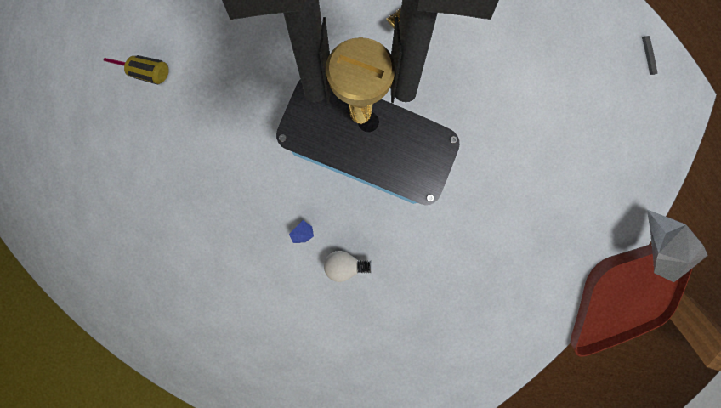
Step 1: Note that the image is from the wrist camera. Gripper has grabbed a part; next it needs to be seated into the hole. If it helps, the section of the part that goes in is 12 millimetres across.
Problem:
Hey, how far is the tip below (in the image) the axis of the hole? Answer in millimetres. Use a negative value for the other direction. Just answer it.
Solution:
-4.1

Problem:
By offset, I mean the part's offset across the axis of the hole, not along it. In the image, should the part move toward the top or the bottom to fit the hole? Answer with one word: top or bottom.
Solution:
bottom

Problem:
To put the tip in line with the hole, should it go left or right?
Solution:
Right

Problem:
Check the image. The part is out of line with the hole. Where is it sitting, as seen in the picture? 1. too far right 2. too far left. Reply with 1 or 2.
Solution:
2
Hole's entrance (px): (368, 121)
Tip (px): (360, 113)
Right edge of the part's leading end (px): (370, 113)
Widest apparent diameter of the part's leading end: 20 px
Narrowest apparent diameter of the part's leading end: 19 px
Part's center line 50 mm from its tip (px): (360, 89)
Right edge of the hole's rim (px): (379, 121)
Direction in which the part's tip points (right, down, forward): [0.00, -0.09, 1.00]
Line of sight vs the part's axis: 12°
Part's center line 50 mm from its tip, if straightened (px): (360, 89)
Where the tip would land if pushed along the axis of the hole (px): (360, 114)
